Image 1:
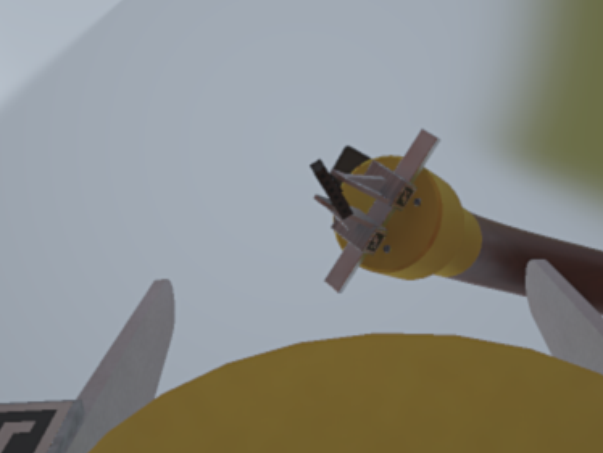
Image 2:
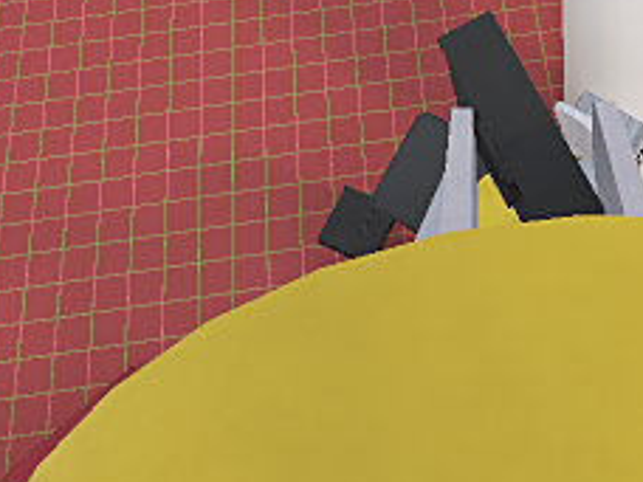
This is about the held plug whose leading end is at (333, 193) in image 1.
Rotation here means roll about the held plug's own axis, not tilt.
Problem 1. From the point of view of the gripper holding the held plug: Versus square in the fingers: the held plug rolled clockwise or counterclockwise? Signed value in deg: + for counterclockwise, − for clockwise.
+26

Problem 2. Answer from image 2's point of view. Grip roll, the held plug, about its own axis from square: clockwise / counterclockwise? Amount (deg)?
counterclockwise, 26°
